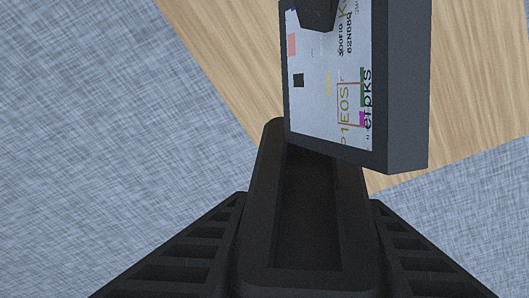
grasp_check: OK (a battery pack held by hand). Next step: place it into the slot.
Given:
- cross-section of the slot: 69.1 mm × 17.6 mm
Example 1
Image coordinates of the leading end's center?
[340, 152]
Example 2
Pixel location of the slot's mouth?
[308, 185]
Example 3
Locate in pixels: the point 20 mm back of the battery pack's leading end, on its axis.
[339, 90]
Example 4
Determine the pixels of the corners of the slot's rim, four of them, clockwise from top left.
[288, 135], [330, 137], [342, 267], [273, 263]
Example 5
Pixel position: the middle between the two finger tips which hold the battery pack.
[338, 23]
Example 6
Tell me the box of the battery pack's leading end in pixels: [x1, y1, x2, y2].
[285, 138, 428, 175]
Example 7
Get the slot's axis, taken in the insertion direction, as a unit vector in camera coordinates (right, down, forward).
[-0.05, 0.86, 0.50]
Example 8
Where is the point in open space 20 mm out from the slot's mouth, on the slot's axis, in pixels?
[313, 132]
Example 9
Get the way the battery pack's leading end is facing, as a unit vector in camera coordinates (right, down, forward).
[0.04, 0.98, 0.18]
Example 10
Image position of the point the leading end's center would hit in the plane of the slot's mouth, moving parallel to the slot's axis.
[336, 183]
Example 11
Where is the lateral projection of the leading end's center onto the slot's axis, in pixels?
[311, 154]
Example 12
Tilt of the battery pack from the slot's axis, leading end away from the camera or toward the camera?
Toward
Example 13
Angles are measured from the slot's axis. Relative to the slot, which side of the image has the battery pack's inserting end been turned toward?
Right
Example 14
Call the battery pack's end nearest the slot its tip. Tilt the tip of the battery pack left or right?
Left
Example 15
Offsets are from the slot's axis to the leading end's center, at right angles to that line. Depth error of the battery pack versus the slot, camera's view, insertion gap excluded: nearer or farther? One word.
farther
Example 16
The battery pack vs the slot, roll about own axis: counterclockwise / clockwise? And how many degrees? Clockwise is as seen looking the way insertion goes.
26° counterclockwise
